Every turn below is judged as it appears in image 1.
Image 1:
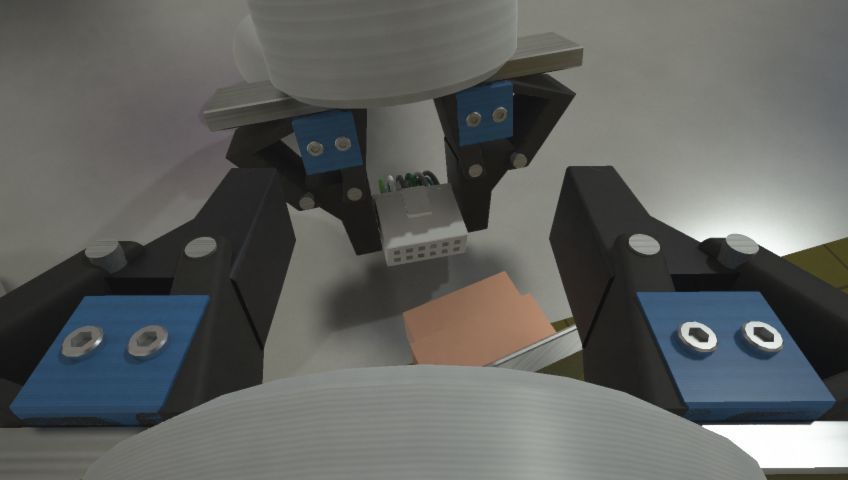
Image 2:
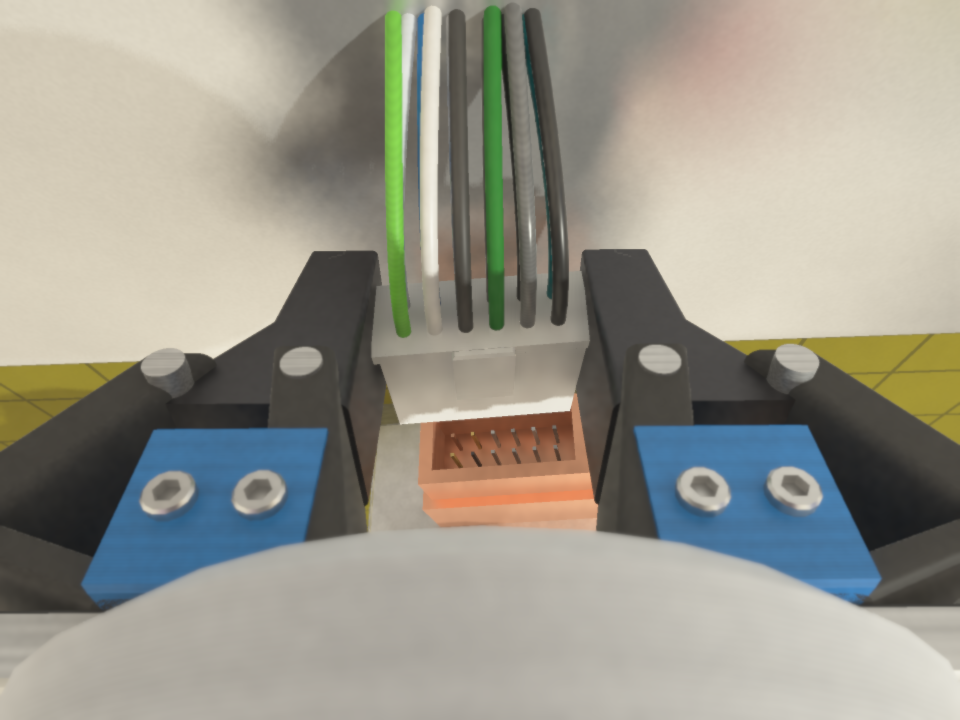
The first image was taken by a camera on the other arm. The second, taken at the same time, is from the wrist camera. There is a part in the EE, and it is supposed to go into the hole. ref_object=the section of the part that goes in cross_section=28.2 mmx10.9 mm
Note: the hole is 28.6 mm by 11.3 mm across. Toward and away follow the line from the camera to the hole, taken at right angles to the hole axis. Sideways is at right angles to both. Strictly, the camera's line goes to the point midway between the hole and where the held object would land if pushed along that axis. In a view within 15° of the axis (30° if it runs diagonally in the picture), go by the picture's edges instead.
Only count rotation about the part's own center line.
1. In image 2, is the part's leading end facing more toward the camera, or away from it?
Away
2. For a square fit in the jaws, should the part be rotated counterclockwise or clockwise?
Counterclockwise
